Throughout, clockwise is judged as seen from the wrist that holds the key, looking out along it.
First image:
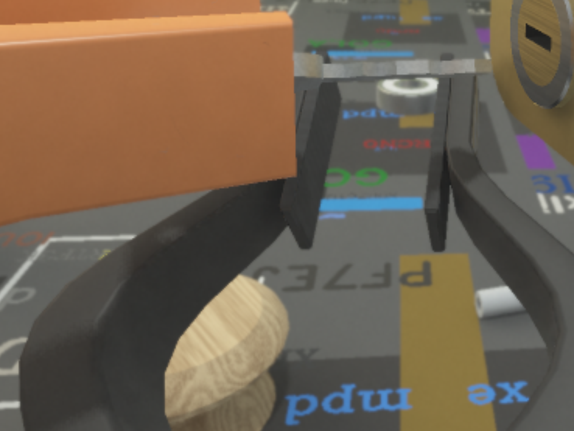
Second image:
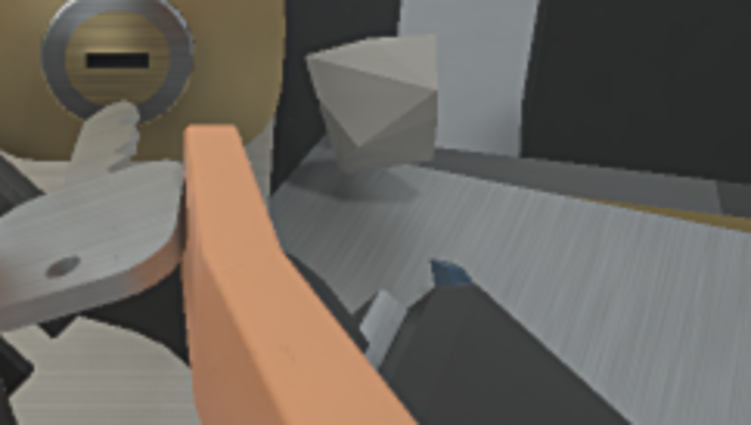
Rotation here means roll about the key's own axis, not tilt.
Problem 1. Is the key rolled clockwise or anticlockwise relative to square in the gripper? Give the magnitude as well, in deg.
23 deg anticlockwise

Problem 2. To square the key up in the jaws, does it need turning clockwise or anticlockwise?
Clockwise
